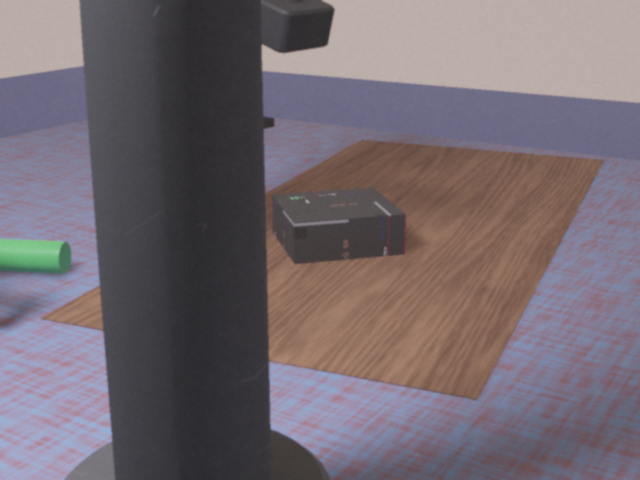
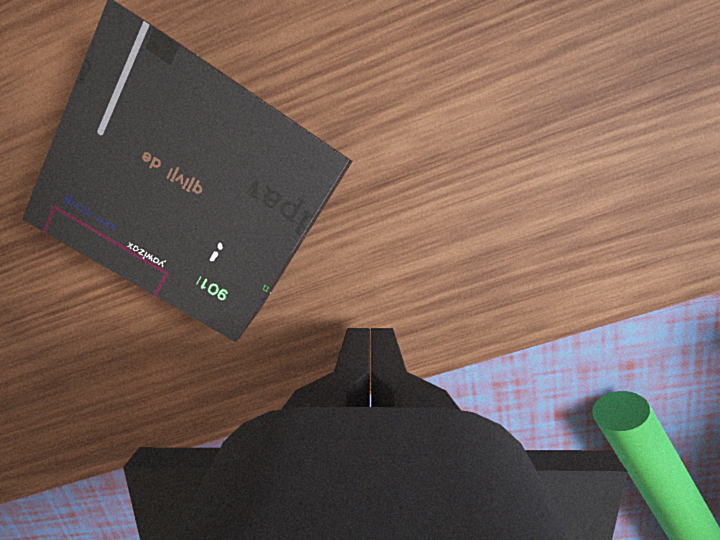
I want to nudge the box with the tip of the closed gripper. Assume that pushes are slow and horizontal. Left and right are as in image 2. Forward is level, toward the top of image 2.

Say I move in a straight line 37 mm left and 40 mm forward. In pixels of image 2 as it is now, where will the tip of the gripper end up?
(252, 242)

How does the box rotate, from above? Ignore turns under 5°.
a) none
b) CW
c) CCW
a

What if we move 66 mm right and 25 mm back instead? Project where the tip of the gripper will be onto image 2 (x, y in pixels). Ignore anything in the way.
(553, 422)

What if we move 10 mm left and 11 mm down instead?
(343, 343)

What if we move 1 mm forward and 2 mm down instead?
(370, 351)

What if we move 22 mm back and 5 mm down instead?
(369, 404)

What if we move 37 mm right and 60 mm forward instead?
(498, 178)
